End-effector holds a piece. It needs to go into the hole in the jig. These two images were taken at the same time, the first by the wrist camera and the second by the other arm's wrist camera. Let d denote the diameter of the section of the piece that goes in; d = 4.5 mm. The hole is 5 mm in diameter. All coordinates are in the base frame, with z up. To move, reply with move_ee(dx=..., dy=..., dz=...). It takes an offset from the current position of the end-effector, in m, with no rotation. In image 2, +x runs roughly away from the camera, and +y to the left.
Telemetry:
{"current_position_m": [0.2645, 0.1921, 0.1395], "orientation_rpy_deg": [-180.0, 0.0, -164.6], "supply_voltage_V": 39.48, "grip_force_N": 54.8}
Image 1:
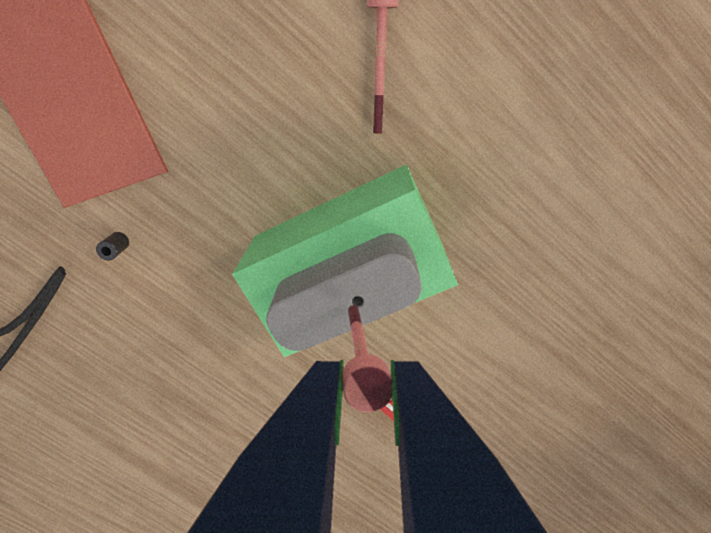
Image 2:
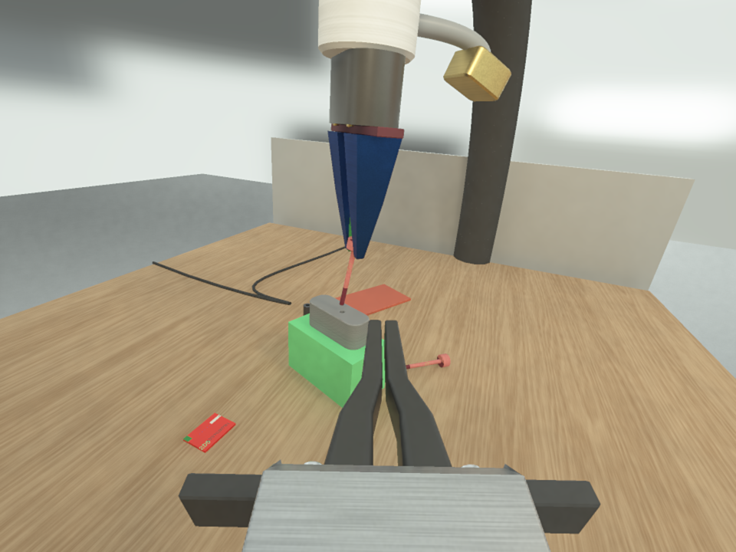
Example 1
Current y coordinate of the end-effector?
0.1921
